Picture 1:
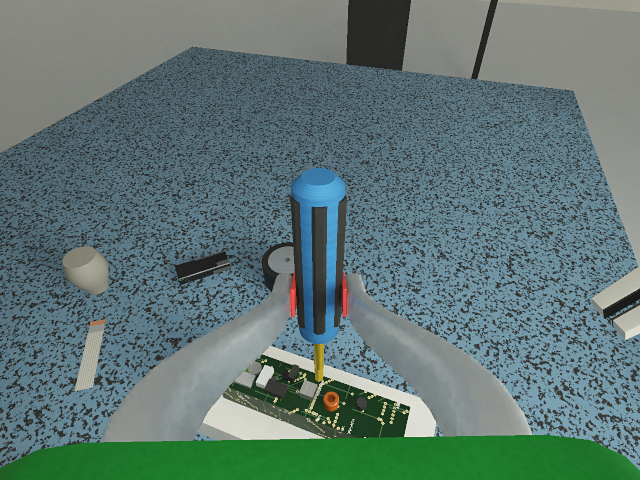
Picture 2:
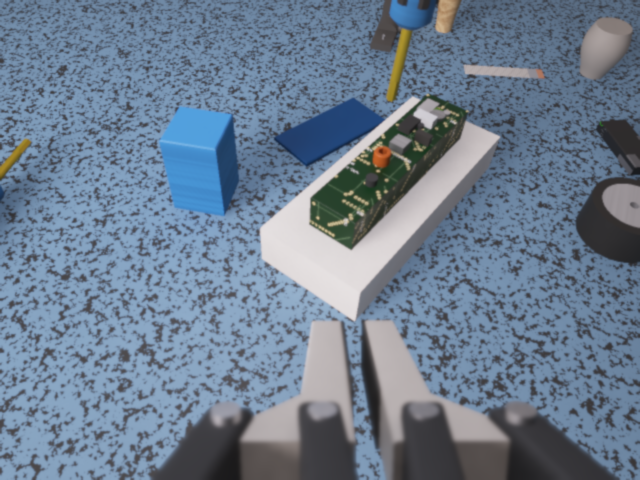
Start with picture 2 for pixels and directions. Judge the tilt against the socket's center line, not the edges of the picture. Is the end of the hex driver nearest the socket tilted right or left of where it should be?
left
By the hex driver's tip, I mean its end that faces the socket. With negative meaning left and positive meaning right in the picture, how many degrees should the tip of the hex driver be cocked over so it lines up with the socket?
3°
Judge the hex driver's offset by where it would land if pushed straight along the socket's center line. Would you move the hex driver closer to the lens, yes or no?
Yes
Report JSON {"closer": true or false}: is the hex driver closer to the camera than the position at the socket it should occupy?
{"closer": false}
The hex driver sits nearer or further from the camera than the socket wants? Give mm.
Further, 5.9 mm.
